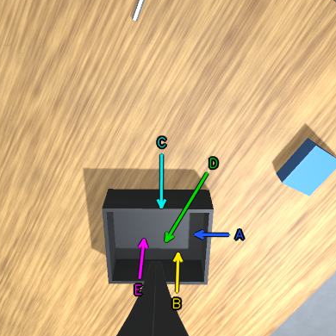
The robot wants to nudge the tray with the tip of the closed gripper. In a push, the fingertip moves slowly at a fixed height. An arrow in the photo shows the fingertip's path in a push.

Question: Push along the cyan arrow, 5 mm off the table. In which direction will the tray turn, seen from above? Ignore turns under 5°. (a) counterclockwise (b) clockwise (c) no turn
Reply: c
